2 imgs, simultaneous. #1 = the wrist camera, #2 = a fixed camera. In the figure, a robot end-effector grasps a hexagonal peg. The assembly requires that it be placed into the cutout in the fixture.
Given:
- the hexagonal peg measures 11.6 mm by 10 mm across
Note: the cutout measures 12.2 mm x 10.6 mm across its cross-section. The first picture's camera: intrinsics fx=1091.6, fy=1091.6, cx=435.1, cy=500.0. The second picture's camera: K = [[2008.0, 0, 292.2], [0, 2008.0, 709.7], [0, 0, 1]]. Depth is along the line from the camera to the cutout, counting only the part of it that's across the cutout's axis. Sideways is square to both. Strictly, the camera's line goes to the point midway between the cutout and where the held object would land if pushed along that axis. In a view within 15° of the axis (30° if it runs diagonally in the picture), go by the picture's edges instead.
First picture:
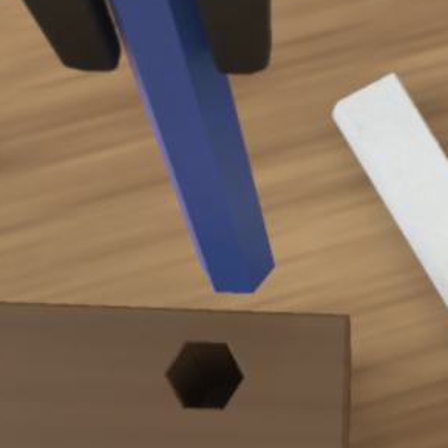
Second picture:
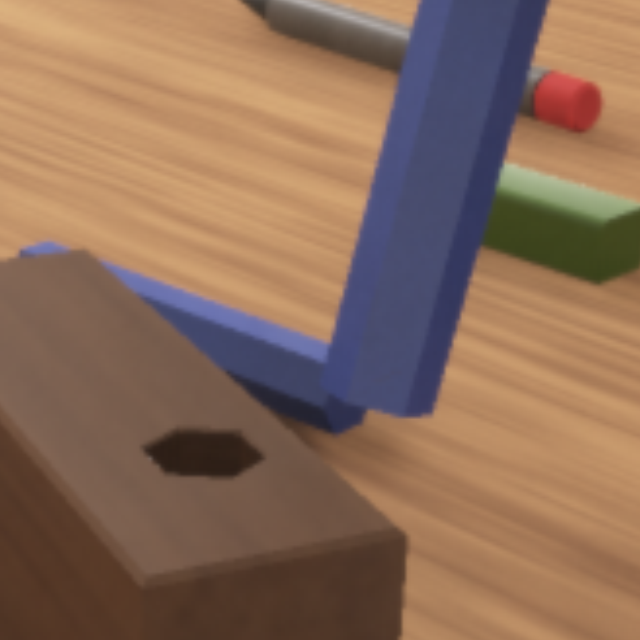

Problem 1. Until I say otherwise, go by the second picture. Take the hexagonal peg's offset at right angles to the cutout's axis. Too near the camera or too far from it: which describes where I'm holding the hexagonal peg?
Too far from it.

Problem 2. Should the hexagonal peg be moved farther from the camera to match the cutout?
No

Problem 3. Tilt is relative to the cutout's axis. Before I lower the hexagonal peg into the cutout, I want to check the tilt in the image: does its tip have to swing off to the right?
Yes

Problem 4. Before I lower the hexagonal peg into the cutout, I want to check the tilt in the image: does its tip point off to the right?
No

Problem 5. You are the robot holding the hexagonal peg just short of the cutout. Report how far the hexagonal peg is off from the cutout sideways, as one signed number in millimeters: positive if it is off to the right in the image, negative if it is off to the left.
+16.7 mm

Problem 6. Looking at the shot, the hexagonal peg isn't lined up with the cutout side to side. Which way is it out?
Right

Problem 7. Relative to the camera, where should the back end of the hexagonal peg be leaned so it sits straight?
Toward the camera

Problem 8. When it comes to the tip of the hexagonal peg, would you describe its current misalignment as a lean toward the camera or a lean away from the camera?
Toward
